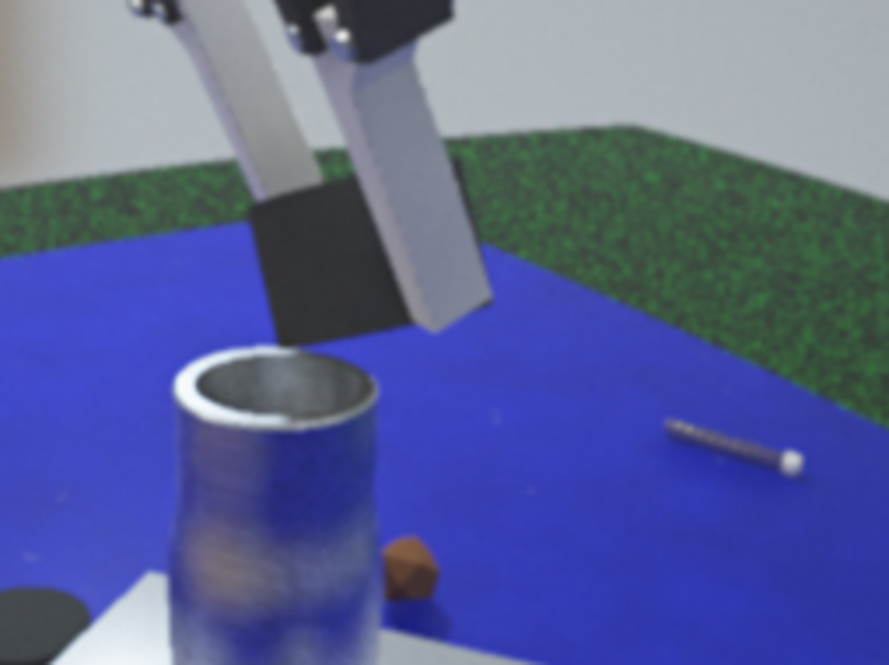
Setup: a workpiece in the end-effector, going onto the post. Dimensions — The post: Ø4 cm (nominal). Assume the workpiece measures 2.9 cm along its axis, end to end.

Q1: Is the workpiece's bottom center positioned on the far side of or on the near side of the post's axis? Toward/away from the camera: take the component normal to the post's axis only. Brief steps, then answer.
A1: Bottom at [385, 326], post at [276, 383]
Gap along the axis ≈ 8.3 mm
Pushed straight on, it lands at [384, 365]
Its miss has a component of 20.3 px to the far side
Scale that way ≈ 1.88 px/mm
Offset = 20.3 / 1.88 = 10.8 mm
=> Far side

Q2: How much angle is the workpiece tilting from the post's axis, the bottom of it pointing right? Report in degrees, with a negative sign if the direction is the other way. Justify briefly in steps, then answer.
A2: Bottom at [385, 326]
20 mm back along its center line: [363, 228]
If it were straight, that would be at [388, 229]
The difference has a component of 23.7 px left
At about 5.08 px/mm, that's 23.7 / 5.08 = 4.7 mm
Its back end leans asin(4.7 / 20) = 14° that way, so its bottom points right
=> 14

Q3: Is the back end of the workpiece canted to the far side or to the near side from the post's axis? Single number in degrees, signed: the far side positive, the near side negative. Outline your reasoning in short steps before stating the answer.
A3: If it were straight, the workpiece would be seen about 70° from end-on
It's seen about 87° from end-on
Its back end leans 87 - 70 = 17° to the far side, so its bottom points to the near side
=> 17

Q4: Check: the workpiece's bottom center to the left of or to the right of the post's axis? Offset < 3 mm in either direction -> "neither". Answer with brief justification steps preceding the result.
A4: Bottom at [385, 326], post at [276, 383]
Gap along the axis ≈ 8.3 mm
Pushed straight on, it lands at [384, 365]
Its miss has a component of 107.7 px right
Scale that way ≈ 5.04 px/mm
Offset = 107.7 / 5.04 = 21.4 mm
=> Right
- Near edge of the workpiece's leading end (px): [381, 332]
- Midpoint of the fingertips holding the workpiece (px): [373, 266]
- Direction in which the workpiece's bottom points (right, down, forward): [0.22, 0.97, 0.11]
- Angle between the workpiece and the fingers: 29°
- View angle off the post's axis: 68°
